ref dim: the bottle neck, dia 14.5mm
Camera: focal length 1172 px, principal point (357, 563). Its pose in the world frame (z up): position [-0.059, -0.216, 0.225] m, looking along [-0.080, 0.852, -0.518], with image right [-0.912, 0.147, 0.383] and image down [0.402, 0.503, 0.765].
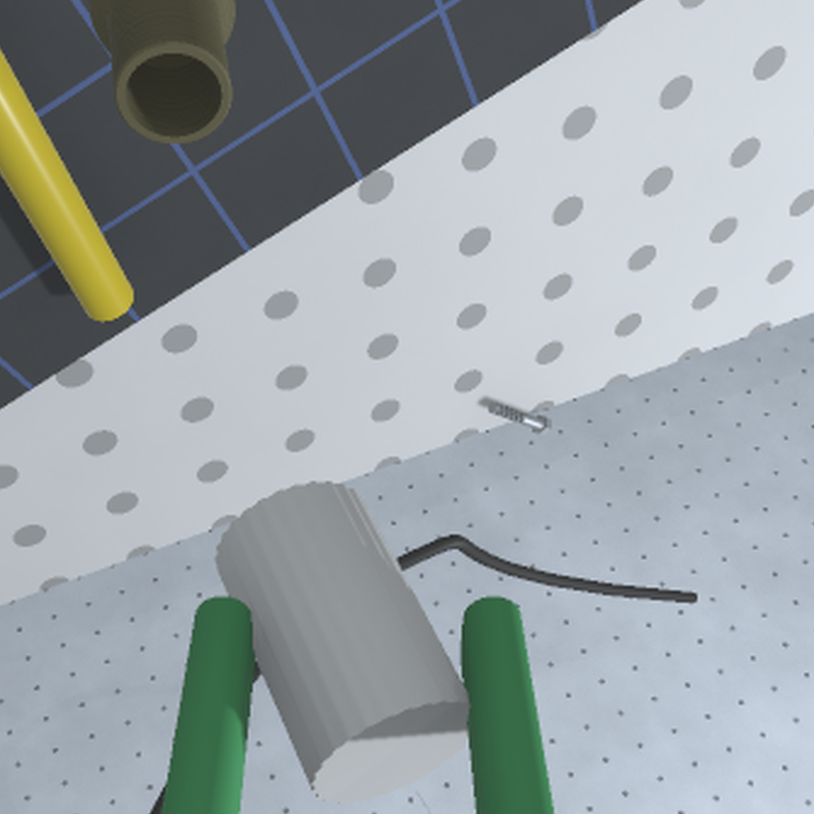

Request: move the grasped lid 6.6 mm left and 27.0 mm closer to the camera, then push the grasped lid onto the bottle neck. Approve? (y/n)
No. Tilt the grasped lid's rear end 14 degrees left and 2 degrees farther from the camera, pivoting on its leading end. Then make that move, and slide it straight on.

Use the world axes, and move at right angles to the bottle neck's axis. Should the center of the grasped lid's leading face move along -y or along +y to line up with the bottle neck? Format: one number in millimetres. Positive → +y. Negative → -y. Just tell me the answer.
-27.6

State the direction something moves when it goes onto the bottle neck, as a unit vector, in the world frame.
[-0.23, 0.00, -0.97]

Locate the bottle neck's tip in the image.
(173, 96)

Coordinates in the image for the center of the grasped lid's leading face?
(292, 537)

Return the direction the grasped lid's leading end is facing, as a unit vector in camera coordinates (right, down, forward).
[-0.39, -0.76, 0.52]

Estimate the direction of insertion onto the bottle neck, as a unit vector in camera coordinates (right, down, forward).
[-0.16, -0.84, 0.52]

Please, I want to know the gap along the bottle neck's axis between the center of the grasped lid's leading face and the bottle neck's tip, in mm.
49.5 mm

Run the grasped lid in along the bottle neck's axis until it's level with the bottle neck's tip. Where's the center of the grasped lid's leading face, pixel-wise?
(246, 253)

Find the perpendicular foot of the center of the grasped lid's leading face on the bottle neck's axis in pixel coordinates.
(212, 401)
